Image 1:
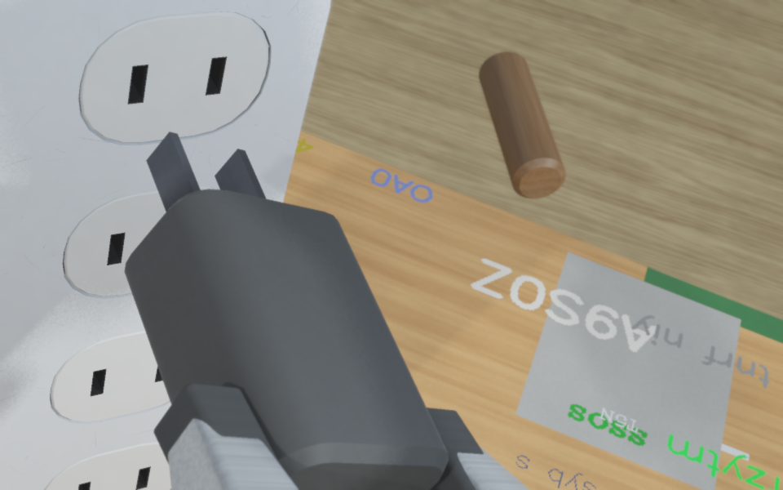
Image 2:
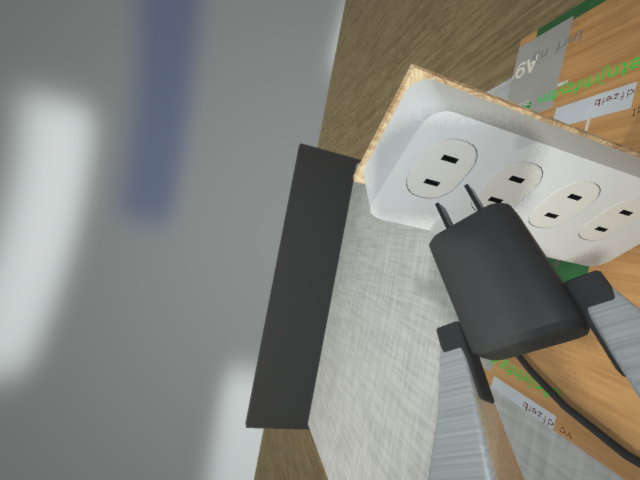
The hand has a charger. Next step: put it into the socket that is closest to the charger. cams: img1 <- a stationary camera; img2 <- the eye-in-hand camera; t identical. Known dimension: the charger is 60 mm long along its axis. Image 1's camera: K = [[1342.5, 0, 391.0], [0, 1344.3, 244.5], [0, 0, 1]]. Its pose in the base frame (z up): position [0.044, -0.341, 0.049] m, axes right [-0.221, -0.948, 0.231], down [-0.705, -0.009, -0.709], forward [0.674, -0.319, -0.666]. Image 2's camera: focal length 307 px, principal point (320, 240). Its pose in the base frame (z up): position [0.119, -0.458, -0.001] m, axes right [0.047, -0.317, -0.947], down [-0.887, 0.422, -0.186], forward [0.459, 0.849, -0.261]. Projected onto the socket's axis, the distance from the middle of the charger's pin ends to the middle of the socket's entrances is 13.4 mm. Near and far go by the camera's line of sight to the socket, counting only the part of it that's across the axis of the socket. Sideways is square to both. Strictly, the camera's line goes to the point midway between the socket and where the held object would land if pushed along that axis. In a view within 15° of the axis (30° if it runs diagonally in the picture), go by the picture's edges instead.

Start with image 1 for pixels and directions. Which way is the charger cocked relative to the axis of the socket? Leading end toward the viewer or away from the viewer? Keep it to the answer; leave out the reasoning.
toward

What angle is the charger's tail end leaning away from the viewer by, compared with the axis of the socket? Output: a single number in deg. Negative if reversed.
4

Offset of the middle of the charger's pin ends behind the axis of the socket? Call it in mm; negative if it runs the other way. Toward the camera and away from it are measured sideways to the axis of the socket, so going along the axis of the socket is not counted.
1.9

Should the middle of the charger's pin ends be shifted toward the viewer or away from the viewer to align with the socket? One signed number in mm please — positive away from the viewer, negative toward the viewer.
-1.9

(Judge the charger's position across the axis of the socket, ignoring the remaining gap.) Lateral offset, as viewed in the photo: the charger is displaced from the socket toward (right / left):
Left

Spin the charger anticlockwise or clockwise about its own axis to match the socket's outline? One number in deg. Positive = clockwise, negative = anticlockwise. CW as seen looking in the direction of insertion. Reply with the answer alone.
-24

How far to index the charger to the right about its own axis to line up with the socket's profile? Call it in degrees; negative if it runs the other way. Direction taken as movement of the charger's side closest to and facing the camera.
-24

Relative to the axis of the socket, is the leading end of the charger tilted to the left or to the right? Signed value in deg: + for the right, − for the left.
5
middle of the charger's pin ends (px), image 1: (195, 153)
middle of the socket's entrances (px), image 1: (177, 80)
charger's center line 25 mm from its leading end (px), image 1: (250, 285)
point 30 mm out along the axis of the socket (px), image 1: (251, 212)
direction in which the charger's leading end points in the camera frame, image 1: [-0.38, -0.77, 0.52]
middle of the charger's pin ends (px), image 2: (453, 196)
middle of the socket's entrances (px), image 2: (440, 171)
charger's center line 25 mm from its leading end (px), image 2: (480, 247)
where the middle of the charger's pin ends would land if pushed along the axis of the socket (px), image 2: (444, 176)
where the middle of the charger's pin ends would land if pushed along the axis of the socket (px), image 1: (164, 97)
